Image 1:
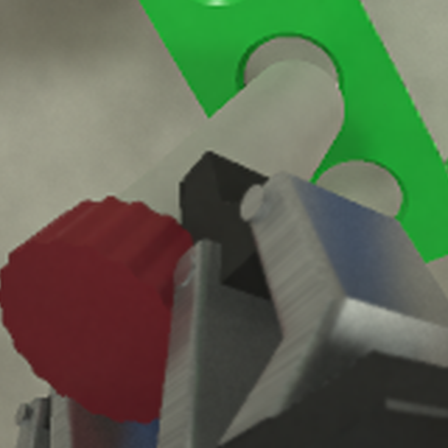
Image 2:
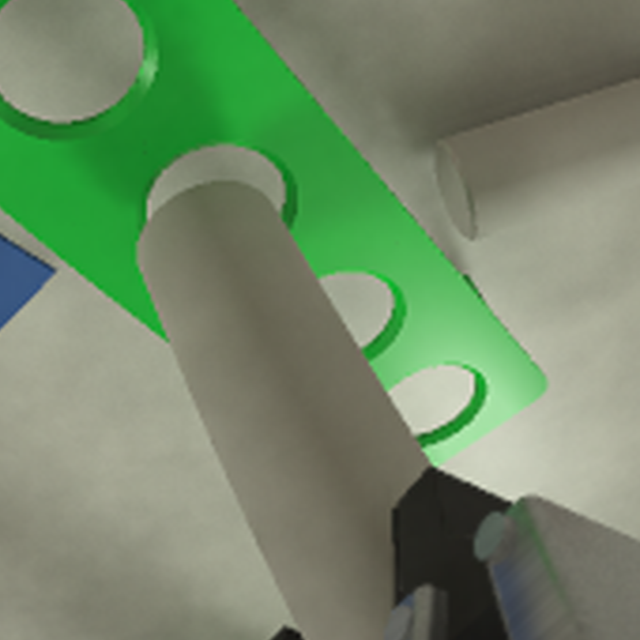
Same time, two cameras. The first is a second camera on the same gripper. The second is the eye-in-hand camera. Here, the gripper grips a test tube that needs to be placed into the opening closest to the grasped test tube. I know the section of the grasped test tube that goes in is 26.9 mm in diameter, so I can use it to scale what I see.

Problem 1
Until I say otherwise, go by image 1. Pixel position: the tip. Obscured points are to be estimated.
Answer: x=297, y=106

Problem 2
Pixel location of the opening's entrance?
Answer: x=289, y=84

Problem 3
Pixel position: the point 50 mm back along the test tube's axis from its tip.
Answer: x=230, y=184

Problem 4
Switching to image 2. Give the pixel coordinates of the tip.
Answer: x=207, y=237

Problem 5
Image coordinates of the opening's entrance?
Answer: x=218, y=211

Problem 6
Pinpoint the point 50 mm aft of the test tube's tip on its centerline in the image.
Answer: x=315, y=451

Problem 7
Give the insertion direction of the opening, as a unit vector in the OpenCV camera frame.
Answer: [-0.35, -0.56, 0.76]

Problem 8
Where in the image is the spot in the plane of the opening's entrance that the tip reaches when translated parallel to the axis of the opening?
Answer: x=198, y=206

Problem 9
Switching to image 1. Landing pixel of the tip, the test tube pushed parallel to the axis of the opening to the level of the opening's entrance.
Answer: x=302, y=92

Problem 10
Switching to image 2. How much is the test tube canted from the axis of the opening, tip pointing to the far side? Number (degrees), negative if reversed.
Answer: -5.3

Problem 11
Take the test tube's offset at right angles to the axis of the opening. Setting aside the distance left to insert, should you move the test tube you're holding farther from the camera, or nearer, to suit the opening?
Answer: Farther

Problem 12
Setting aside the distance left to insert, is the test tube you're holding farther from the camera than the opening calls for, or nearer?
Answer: Nearer

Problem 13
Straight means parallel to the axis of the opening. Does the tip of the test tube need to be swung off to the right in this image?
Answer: Yes.

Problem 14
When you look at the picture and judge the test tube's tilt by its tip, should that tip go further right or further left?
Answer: The tip should go further right.

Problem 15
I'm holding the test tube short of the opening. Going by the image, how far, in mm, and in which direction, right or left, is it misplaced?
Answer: 3.5 mm, left

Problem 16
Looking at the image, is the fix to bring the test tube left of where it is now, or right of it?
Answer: The fix is to bring it right.

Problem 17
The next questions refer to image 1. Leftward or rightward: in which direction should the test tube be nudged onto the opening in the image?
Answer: Leftward

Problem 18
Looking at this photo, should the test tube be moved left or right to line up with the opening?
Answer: It should be moved left.
